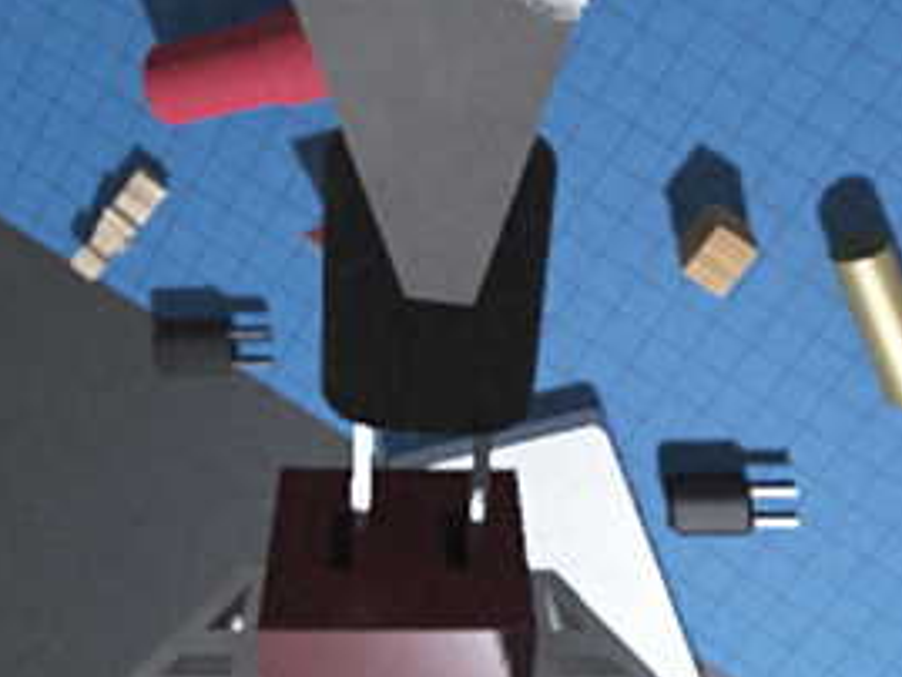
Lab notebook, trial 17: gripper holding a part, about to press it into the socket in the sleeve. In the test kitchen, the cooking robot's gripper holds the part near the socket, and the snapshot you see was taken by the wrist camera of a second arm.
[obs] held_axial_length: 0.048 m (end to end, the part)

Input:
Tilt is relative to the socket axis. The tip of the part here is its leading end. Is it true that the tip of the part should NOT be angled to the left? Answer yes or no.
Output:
yes

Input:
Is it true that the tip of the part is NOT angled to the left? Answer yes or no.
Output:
no

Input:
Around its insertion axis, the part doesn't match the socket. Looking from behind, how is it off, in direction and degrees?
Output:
Clockwise by 3°

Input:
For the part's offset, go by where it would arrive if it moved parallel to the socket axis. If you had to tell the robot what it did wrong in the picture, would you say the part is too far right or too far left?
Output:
I'd say it's too far right.

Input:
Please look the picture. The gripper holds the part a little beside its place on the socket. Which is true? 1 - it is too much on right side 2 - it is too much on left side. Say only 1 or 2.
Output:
1

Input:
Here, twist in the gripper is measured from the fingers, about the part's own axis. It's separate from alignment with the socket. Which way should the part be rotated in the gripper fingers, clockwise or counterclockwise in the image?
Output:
Clockwise

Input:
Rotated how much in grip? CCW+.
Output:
+5°
